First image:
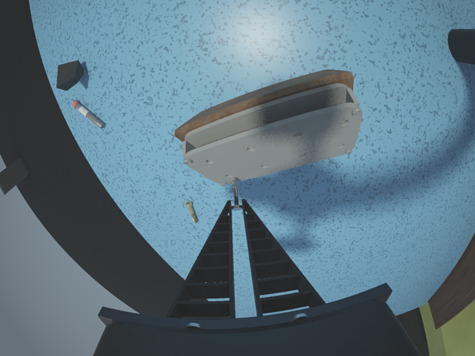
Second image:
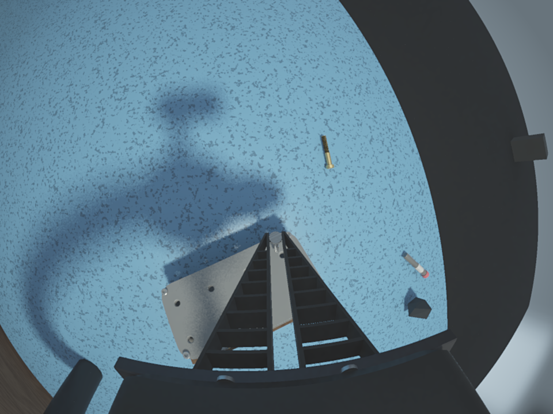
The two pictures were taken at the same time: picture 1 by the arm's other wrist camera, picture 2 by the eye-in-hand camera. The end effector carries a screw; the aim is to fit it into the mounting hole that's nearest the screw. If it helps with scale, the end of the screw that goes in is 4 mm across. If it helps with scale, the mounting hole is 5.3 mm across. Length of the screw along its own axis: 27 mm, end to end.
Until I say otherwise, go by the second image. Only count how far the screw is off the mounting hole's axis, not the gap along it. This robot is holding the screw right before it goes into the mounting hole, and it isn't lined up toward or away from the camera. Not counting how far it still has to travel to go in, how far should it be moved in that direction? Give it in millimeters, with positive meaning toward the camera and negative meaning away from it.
+3.4 mm
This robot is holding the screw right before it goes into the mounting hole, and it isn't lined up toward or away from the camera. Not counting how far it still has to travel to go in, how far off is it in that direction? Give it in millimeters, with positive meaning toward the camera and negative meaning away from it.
-3.4 mm
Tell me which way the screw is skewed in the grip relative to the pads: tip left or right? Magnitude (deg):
0°
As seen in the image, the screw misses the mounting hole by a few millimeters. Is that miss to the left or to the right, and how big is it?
To the left, 4.5 mm
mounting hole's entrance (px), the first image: [229, 175]
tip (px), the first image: [234, 179]
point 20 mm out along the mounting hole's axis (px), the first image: [231, 197]
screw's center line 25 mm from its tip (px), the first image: [236, 206]
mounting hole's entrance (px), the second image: [282, 254]
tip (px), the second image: [276, 250]
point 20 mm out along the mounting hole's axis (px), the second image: [281, 245]
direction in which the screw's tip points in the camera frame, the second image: [0.03, 0.51, 0.86]
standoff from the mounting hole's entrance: 3.3 mm
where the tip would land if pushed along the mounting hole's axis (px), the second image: [276, 251]
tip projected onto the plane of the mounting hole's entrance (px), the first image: [234, 176]
